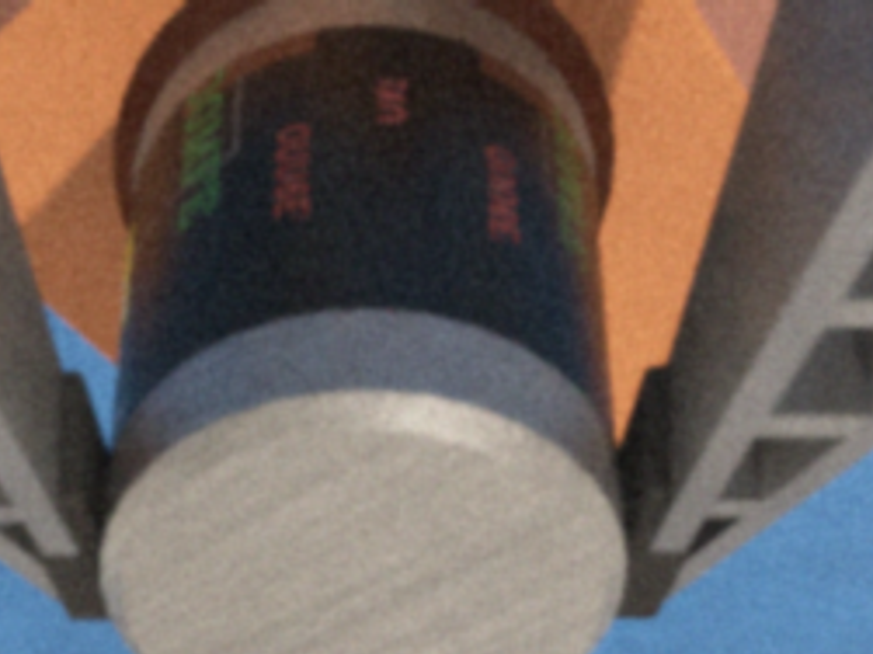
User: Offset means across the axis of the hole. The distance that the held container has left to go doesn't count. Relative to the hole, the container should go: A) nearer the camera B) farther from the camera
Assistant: A
